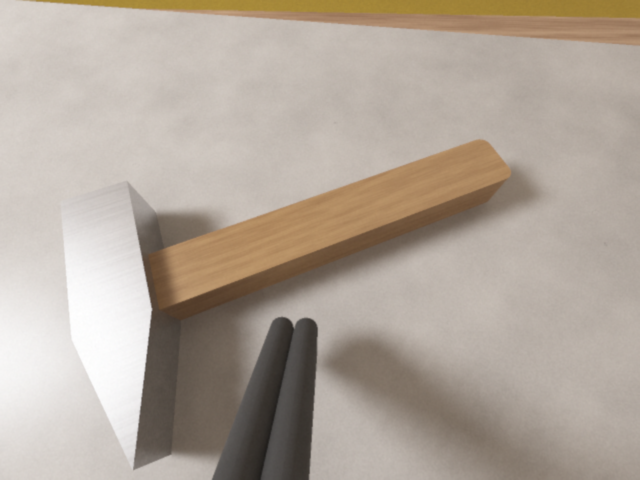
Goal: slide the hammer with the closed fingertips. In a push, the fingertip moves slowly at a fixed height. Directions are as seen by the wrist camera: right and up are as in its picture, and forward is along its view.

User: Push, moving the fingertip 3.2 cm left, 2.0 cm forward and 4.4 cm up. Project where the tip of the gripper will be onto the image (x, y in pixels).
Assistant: (218, 215)

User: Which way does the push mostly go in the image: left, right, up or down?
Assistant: up

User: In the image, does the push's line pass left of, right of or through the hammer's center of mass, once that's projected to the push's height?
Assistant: Right of it

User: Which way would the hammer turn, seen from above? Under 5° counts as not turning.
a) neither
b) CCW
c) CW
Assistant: b
